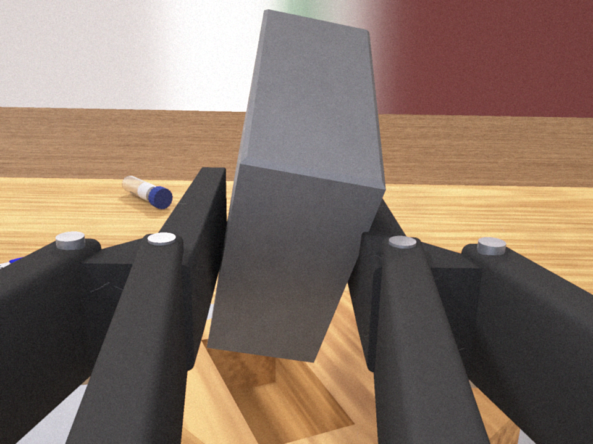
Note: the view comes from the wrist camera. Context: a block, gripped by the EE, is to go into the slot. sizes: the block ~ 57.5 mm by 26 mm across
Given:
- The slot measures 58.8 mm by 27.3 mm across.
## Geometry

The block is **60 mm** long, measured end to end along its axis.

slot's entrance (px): (269, 377)
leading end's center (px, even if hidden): (268, 267)
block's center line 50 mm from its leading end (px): (307, 120)
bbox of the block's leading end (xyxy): [210, 192, 312, 361]
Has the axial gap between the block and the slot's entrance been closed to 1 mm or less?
no
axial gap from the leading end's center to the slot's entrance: 4.01 cm
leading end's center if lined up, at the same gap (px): (270, 257)
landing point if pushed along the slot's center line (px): (267, 391)
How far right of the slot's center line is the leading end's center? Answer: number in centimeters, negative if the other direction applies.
-0.07
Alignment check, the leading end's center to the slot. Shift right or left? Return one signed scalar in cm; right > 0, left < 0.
+0.07
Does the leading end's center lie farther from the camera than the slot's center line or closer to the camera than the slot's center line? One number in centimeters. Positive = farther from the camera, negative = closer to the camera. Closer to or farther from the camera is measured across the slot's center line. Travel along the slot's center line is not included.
-0.71
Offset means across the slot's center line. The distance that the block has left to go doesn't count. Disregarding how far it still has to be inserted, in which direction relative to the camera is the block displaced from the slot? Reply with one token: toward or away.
toward
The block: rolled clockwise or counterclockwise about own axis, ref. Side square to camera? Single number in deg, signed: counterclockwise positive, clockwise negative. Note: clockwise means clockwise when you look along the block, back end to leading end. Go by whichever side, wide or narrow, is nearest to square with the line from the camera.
+7
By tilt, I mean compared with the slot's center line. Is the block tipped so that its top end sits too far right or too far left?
right
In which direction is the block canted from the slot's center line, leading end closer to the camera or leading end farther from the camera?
farther
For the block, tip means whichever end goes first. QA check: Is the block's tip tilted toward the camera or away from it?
The tip is tilted 26° away from the camera.
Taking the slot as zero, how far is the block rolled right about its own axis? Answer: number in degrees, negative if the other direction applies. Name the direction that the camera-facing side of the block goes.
-23
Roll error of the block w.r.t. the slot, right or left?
left
